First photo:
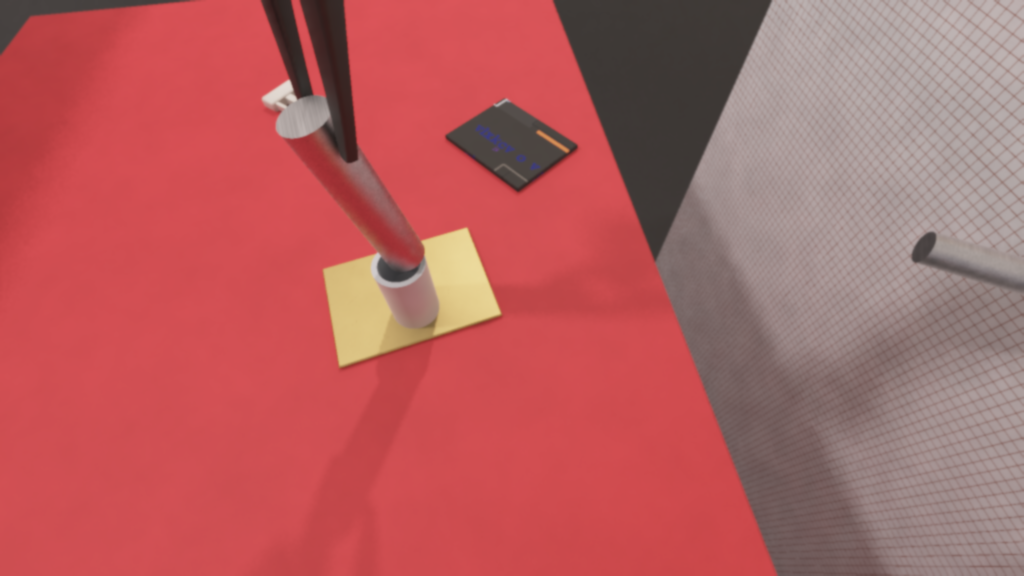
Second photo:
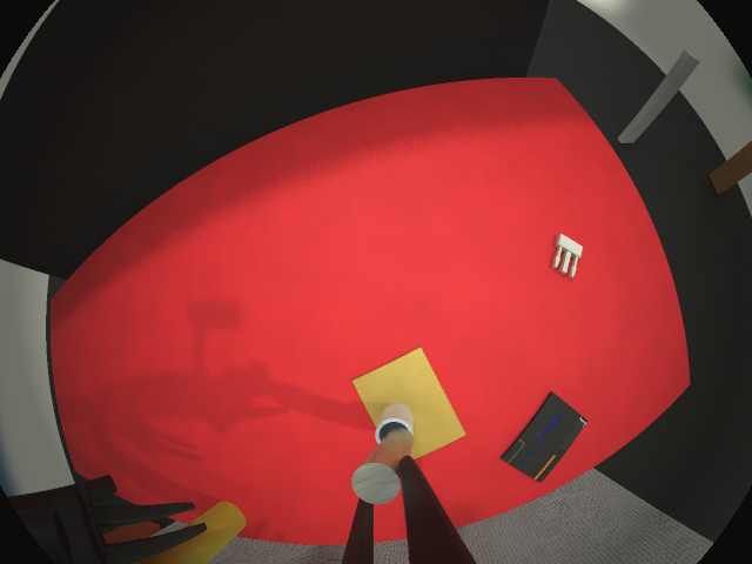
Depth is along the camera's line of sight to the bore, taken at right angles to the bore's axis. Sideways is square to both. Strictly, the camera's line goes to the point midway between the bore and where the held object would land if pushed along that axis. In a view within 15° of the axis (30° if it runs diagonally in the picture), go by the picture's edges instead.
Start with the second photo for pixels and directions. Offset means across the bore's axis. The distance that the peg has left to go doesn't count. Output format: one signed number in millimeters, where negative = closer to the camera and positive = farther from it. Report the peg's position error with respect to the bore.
3
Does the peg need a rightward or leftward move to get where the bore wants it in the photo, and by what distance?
Leftward, 5 mm
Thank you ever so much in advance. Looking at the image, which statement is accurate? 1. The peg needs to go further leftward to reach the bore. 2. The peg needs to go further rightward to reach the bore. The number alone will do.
1
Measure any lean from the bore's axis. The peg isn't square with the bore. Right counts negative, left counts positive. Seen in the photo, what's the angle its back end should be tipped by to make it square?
-5°
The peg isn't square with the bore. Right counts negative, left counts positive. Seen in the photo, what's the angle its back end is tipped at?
5°
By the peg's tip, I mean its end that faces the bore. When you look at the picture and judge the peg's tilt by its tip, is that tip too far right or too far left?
The tip is too far right.
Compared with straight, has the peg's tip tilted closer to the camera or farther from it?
Farther from the camera.
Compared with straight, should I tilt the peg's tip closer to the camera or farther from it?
Closer to the camera.
